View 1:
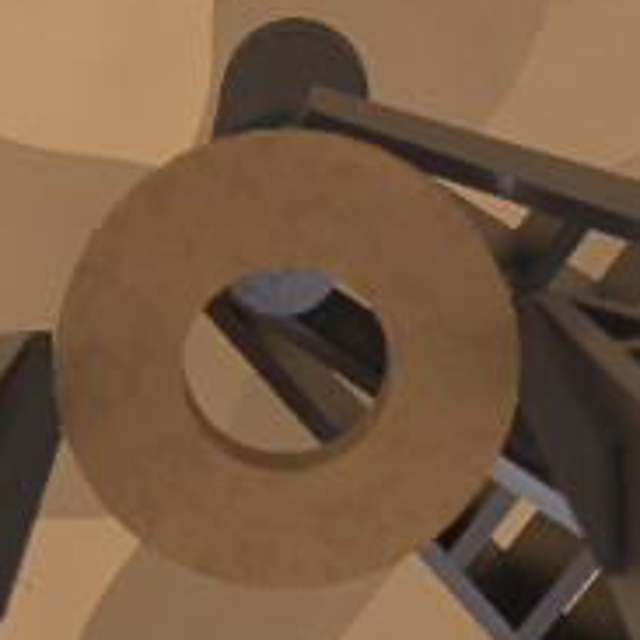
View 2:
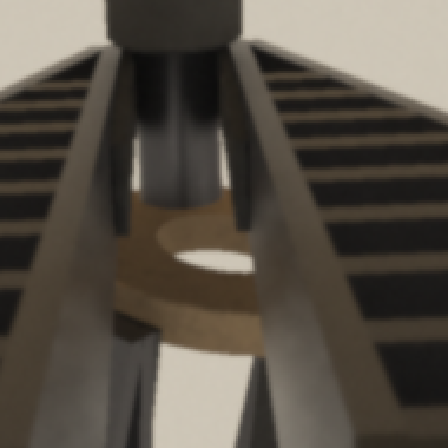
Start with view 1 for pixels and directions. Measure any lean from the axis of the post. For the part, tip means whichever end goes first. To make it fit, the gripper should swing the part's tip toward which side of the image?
Right

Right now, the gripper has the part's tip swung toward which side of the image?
Left

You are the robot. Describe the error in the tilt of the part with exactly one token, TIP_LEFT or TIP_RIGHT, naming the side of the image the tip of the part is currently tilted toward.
TIP_LEFT

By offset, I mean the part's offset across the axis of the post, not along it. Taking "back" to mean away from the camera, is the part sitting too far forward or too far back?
too far back

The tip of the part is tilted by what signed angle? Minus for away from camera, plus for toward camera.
-7°

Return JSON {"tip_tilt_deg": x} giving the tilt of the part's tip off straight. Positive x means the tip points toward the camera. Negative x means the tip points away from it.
{"tip_tilt_deg": -7}

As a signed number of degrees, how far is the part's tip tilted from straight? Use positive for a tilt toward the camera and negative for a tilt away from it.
-7°

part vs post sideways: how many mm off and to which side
1.2 mm, right
